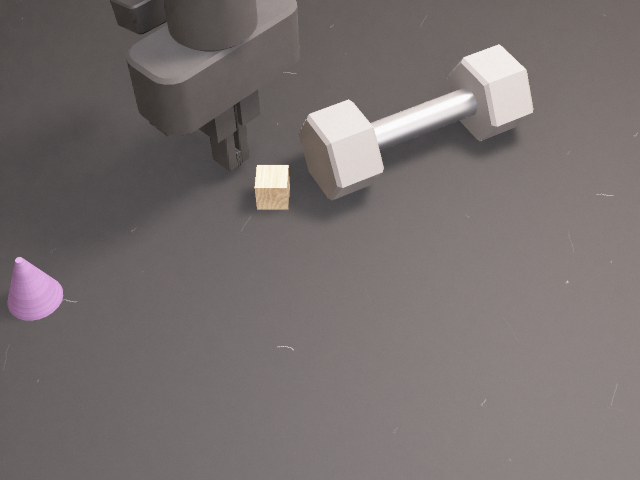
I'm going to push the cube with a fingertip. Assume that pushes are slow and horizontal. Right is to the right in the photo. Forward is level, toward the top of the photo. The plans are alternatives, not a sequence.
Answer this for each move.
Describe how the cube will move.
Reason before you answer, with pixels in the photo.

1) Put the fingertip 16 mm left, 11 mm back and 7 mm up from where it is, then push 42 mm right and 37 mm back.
Center of mass: (272, 187)
Path: (210, 163) to (260, 196)
Looking along the push, its line passes 16 mm right of the center of mass.
Pushing on the right turns it counterclockwise.
Answer: It slides, and turns counterclockwise by about 45° (seen from above).

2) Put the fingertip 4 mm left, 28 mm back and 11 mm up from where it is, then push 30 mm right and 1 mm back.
Center of mass: (272, 187)
Path: (222, 174) to (260, 174)
Looking along the push, its line passes 6 mm left of the center of mass.
Pushing on the left turns it clockwise.
Answer: It slides, and turns clockwise by about 40° (seen from above).

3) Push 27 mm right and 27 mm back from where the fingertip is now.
Center of mass: (272, 187)
Path: (231, 159) to (263, 182)
The line of the push goes through the center of mass.
That leaves almost no lever to turn it.
Answer: It slides along with almost no turn.

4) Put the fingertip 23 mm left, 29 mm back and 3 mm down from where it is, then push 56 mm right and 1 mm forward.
Center of mass: (272, 187)
Path: (201, 187) to (270, 185)
Looking along the push, its line passes 7 mm left of the center of mass.
Pushing on the left turns it clockwise.
Answer: It slides, and turns clockwise by about 40° (seen from above).

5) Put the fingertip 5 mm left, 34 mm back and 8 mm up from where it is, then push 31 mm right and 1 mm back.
Center of mass: (272, 187)
Path: (221, 182) to (261, 183)
The line of the push goes through the center of mass.
That leaves almost no lever to turn it.
Answer: It slides along with almost no turn.
